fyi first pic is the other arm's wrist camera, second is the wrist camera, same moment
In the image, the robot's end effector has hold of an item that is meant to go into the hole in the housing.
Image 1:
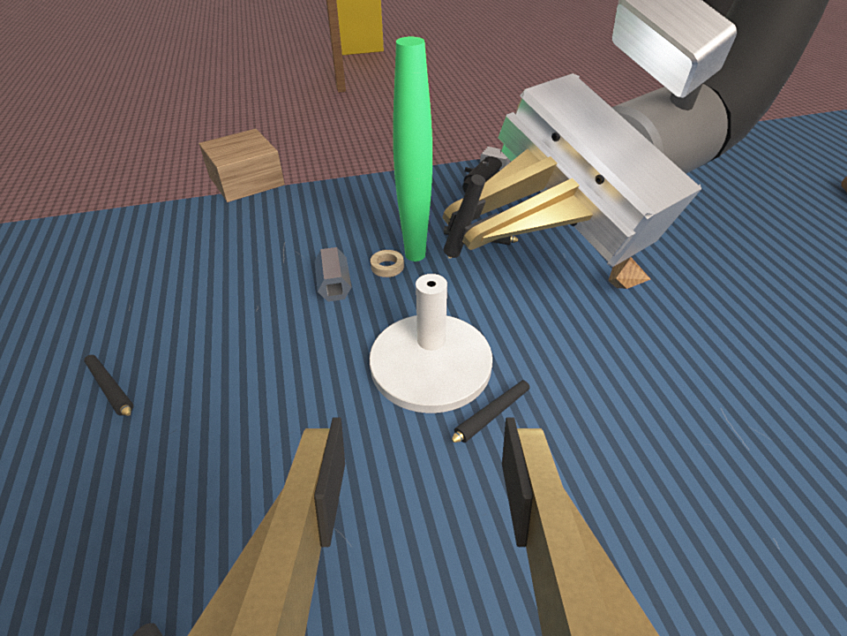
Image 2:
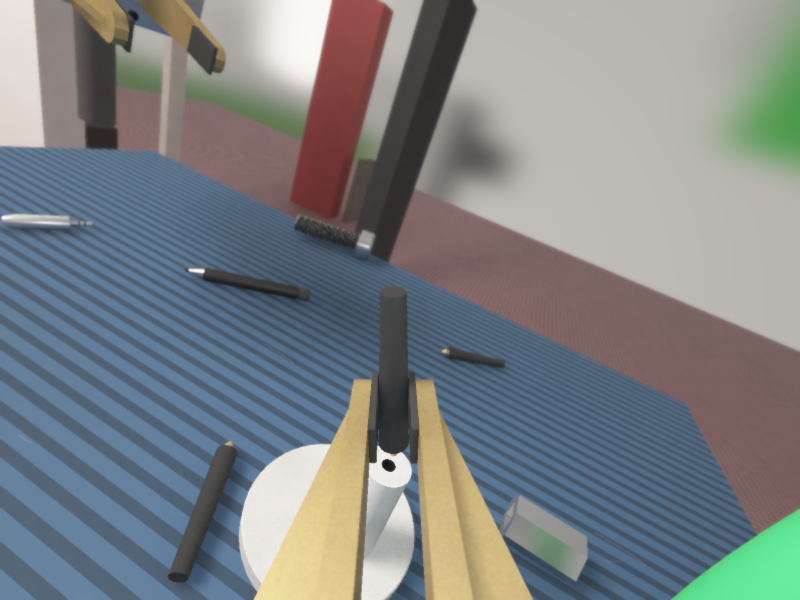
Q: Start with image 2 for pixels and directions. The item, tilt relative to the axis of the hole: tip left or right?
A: Right

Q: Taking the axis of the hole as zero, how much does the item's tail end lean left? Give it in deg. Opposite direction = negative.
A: 17

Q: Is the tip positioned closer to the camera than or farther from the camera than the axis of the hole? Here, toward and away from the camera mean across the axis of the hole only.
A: Closer

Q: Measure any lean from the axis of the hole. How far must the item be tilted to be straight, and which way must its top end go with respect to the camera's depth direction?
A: 7 degrees, top end away from the camera

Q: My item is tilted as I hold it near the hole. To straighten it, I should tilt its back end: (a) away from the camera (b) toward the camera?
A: a
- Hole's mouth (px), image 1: (431, 283)
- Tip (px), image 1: (449, 256)
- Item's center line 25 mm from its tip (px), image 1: (461, 225)
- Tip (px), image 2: (393, 453)
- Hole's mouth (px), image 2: (388, 465)
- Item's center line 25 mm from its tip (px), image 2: (393, 389)
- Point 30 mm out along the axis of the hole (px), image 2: (418, 401)
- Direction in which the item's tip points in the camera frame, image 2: [0.00, 0.89, 0.46]
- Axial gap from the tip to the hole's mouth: 16 mm
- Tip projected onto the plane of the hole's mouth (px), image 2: (377, 486)
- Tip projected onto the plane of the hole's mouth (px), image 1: (448, 280)

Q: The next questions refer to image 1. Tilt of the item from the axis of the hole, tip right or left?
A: Left

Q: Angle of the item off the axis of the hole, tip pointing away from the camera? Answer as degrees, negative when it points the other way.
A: 14

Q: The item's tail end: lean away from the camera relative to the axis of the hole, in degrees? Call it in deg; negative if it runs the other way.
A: -14
